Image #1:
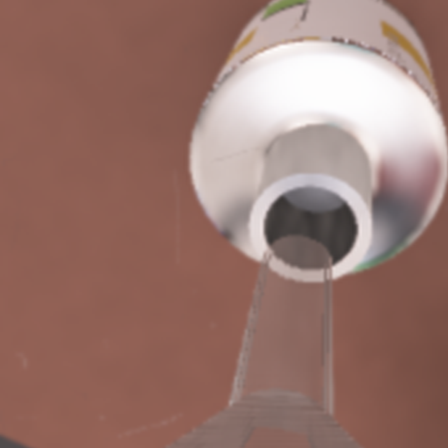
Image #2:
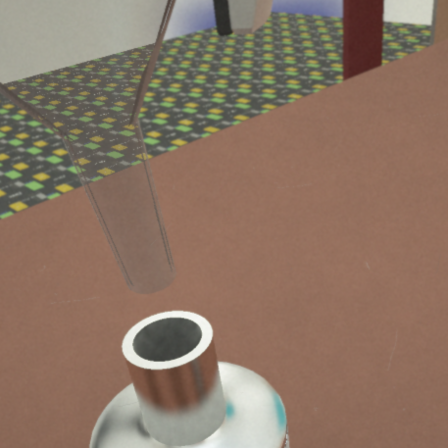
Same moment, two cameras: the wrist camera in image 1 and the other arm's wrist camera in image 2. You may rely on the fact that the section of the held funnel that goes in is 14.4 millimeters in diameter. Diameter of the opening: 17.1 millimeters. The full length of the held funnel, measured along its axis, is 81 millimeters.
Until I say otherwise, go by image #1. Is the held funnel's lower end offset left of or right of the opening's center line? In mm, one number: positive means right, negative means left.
-1.5

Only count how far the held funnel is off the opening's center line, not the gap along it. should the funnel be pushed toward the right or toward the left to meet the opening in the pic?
toward the right

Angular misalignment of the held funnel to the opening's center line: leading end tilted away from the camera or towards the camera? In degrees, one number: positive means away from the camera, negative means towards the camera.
-7.4

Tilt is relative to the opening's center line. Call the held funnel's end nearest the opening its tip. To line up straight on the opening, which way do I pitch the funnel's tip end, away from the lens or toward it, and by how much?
Away from the lens, 7.4°

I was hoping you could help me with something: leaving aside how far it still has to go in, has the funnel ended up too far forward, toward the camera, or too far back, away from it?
forward
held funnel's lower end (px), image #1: (297, 264)
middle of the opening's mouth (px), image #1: (310, 229)
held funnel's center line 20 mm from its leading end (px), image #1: (288, 344)
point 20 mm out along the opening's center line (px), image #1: (303, 283)
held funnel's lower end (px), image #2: (151, 277)
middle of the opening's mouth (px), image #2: (167, 338)
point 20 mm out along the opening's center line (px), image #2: (150, 269)
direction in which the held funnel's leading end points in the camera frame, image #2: [0.12, 0.71, 0.69]
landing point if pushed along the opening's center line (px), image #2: (165, 333)
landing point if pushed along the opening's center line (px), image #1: (303, 221)
